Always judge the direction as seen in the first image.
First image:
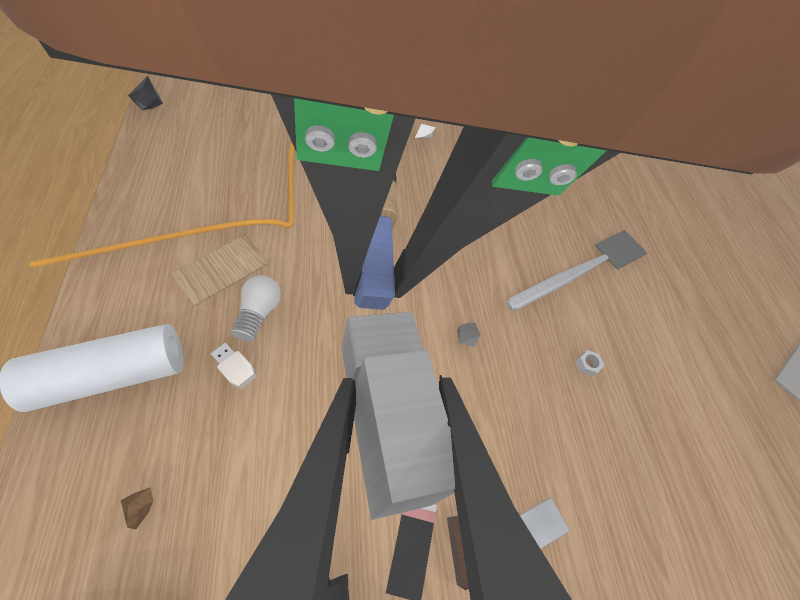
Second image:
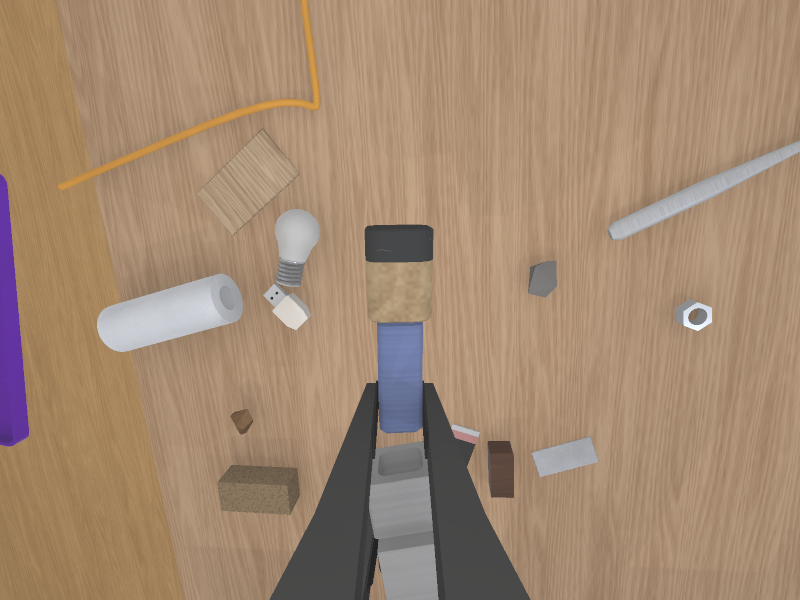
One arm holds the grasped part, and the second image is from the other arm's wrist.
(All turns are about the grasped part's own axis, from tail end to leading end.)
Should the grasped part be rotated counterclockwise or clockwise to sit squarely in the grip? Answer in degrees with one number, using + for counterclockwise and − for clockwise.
12
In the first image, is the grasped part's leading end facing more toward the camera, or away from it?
Away
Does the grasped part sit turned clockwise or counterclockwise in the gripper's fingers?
Clockwise
